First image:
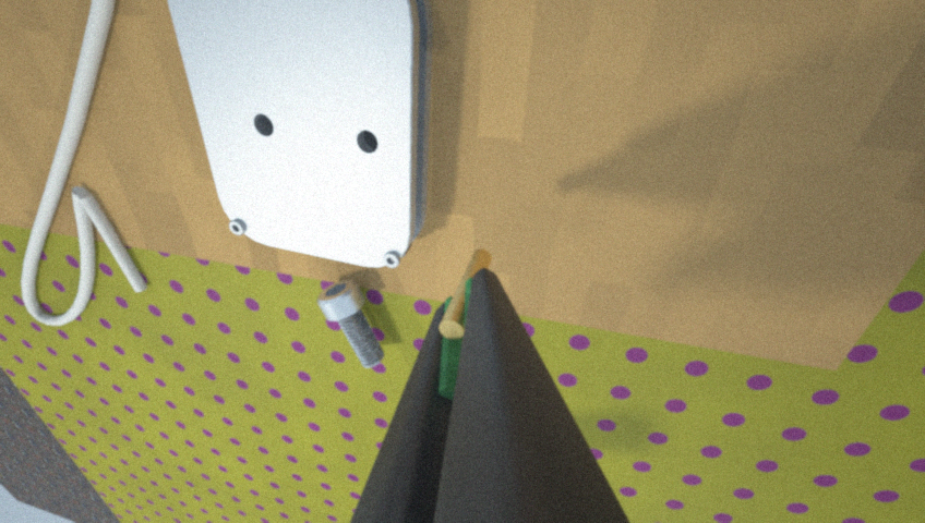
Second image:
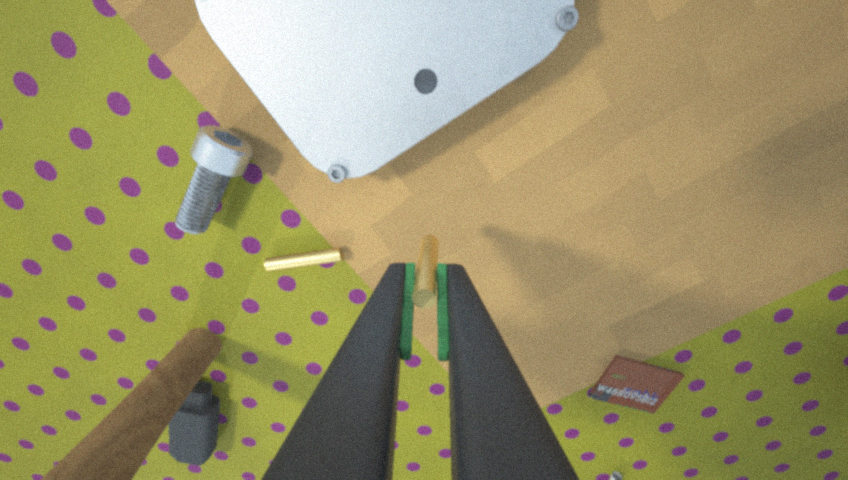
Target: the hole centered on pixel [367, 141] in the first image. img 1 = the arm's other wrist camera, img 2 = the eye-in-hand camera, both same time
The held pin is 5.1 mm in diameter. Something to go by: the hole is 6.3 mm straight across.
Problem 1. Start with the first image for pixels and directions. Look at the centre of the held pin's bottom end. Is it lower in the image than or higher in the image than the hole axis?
Lower
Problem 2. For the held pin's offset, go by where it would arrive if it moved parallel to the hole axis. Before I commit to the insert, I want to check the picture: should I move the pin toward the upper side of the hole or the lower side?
Move it toward the upper side in the picture.
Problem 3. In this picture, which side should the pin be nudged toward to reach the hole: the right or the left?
It should be nudged toward the left.
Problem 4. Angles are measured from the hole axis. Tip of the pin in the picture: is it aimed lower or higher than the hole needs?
higher
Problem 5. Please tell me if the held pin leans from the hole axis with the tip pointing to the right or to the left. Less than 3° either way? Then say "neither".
neither
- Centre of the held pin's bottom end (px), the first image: (482,257)
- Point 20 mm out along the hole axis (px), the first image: (327,164)
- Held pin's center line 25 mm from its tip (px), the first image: (455,320)
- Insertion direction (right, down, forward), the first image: [0.24, -0.50, 0.83]
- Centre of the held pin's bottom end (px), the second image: (429,242)
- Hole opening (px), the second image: (425,81)
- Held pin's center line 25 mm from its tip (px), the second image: (424,291)
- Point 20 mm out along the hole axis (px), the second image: (424,84)
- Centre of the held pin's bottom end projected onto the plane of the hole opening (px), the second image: (429,227)
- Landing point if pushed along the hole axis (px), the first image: (490,238)
